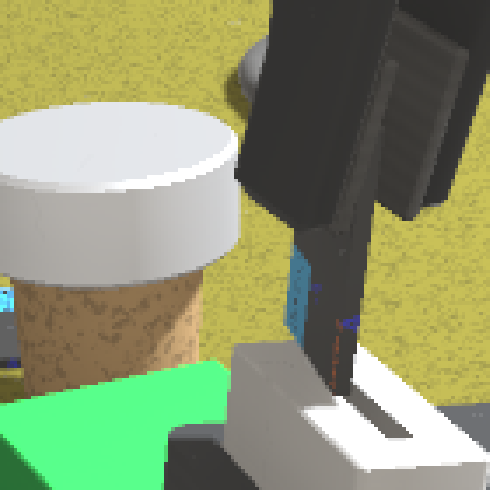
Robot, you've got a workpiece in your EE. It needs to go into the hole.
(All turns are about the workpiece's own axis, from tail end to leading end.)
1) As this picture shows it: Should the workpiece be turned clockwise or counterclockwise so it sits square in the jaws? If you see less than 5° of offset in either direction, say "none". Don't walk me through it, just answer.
counterclockwise

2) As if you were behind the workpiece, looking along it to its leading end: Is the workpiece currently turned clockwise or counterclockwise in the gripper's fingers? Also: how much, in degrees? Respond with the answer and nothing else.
clockwise, 30°

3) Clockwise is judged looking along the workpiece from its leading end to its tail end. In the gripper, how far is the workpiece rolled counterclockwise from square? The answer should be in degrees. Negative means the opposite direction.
30
